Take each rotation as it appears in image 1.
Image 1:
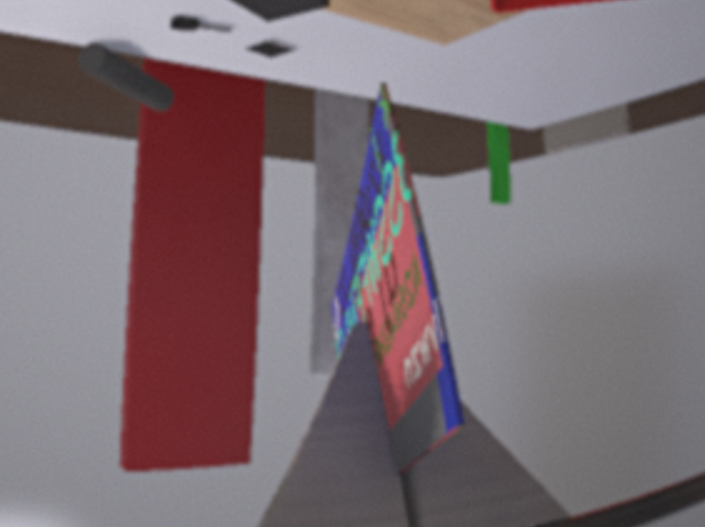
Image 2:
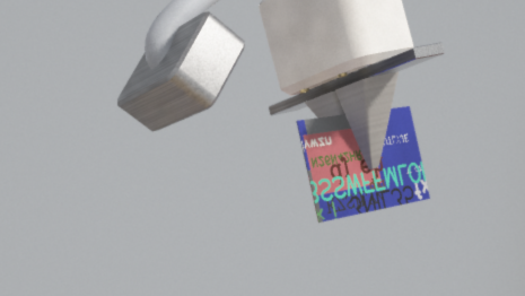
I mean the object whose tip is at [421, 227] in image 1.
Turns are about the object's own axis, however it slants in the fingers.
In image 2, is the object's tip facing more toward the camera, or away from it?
toward

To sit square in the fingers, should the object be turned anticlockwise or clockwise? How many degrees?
0 degrees
